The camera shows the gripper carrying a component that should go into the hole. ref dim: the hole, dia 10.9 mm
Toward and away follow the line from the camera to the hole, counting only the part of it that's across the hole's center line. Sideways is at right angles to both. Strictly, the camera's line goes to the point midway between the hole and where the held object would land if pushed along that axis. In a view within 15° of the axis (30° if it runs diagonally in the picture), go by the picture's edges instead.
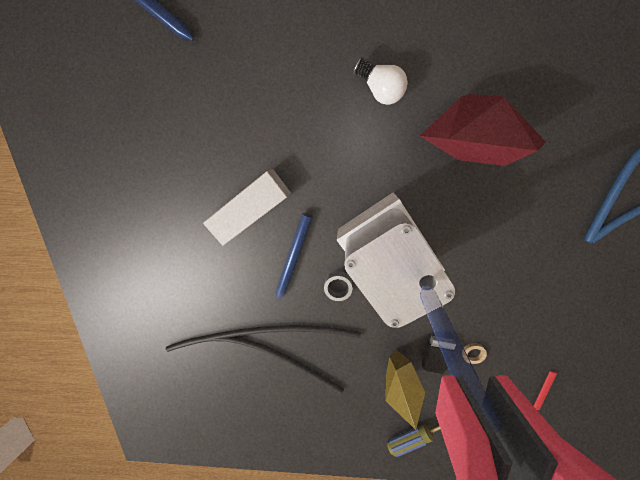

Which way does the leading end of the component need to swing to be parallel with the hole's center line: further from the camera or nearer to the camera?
further
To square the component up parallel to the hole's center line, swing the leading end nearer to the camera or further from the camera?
further
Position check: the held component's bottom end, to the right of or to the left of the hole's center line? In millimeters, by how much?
3.1 mm left
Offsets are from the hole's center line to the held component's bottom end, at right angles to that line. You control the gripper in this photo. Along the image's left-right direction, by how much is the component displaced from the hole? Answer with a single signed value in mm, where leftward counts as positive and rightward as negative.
+3.1 mm
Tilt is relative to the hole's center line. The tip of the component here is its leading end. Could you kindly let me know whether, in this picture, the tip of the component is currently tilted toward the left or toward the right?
The tip is tilted toward the right.
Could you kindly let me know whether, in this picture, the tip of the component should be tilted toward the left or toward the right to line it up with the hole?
The tip should be tilted toward the left.
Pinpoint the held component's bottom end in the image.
(424, 286)
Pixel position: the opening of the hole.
(428, 283)
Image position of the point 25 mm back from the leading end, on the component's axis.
(435, 311)
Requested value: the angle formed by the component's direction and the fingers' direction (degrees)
6
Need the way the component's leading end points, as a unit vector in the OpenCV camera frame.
[0.08, -0.41, 0.91]
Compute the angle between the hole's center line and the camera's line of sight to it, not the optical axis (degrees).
31
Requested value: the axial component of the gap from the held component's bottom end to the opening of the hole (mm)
5.1
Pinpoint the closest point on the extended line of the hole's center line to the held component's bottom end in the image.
(430, 286)
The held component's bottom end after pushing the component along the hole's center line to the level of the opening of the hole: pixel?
(422, 283)
